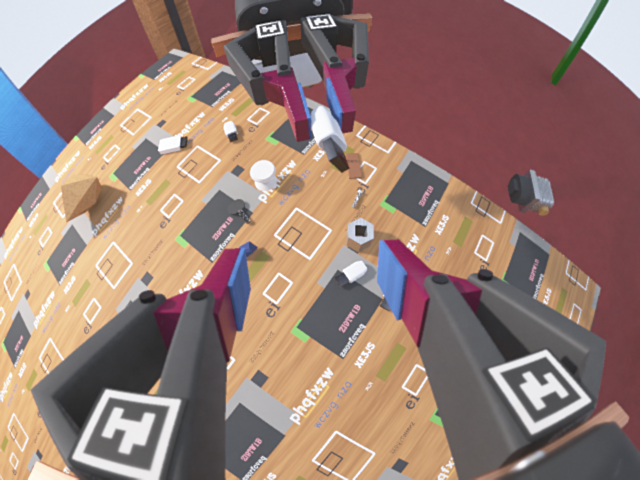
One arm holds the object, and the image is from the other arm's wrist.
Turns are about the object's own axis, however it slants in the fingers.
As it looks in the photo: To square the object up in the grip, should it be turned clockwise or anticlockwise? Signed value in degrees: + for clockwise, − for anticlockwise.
30
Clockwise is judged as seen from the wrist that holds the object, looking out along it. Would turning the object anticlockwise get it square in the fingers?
Yes
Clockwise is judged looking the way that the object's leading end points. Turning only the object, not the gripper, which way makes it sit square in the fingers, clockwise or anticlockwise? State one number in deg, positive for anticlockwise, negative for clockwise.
30
